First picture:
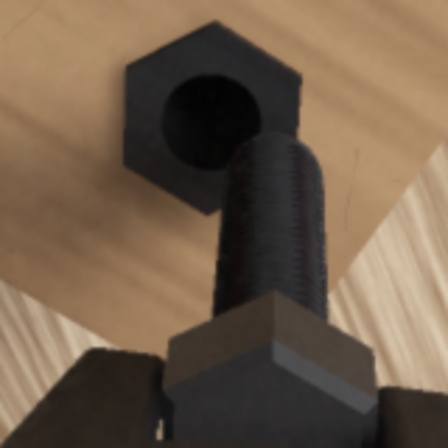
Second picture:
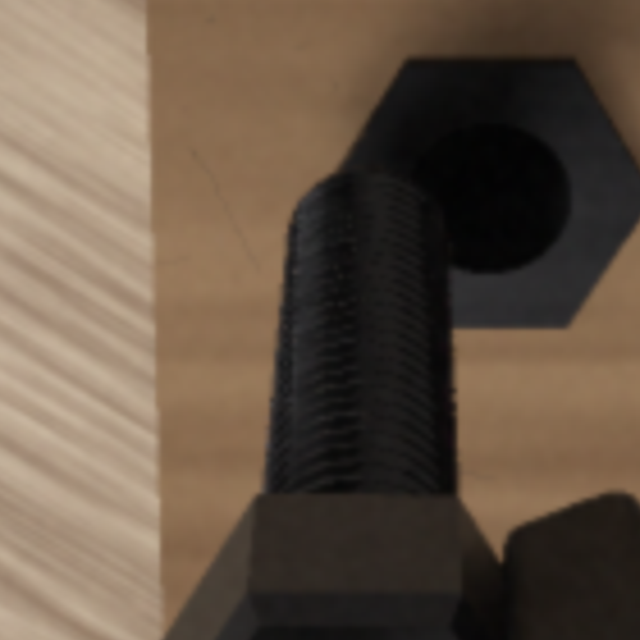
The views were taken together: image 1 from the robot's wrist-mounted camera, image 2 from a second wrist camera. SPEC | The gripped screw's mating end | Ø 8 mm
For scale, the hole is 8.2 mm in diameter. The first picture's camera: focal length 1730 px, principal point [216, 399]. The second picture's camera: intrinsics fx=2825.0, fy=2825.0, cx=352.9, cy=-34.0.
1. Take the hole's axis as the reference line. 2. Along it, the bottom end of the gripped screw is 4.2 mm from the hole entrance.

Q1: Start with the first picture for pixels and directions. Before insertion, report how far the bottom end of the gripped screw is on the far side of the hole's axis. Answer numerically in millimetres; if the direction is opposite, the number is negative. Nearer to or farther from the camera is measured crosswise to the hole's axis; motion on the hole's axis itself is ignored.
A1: 2.7
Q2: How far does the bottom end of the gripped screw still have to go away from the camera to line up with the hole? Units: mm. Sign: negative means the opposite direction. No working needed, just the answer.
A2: -2.7
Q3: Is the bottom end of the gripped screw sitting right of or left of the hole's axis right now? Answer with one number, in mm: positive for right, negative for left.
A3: 5.4
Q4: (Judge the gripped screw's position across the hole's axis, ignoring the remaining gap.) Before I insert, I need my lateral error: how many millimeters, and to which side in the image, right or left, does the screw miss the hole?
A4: 5.4 mm, right
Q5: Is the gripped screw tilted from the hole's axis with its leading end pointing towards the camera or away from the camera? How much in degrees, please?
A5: Towards, 1°
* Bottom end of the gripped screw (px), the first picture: [273, 178]
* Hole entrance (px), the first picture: [211, 123]
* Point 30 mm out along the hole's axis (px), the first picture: [190, 273]
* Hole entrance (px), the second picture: [489, 199]
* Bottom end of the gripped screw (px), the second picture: [367, 238]
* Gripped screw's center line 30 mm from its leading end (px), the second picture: [359, 565]
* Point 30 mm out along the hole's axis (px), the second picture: [521, 514]
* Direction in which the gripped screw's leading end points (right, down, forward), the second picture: [0.01, -0.32, 0.95]
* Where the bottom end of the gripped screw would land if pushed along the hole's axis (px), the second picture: [367, 202]
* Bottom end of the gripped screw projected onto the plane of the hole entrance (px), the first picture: [274, 160]
